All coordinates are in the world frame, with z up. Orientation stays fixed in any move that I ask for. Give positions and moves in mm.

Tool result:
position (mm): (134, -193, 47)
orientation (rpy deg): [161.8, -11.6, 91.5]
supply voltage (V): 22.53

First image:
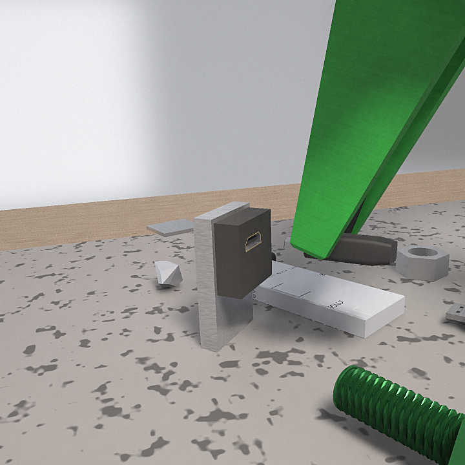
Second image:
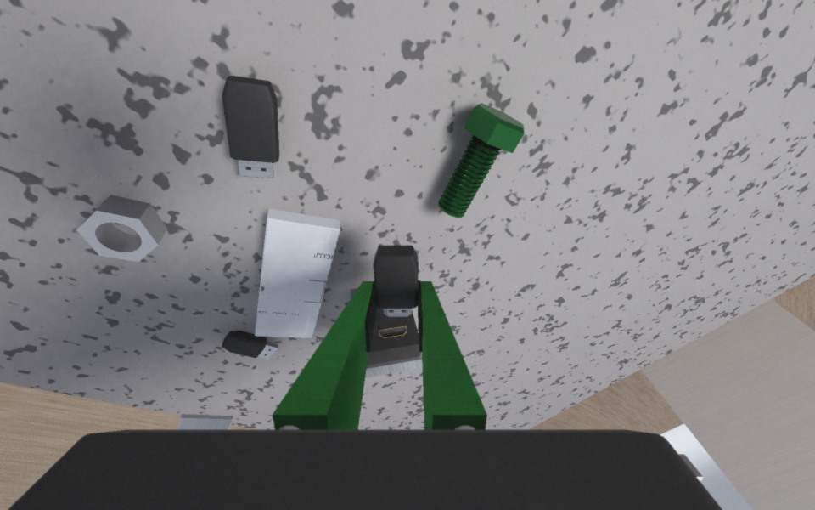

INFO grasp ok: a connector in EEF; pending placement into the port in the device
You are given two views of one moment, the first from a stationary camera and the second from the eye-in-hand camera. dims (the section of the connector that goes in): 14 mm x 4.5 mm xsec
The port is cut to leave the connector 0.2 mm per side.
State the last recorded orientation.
[161.8, -11.6, 91.5]
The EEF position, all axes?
(134, -193, 47)
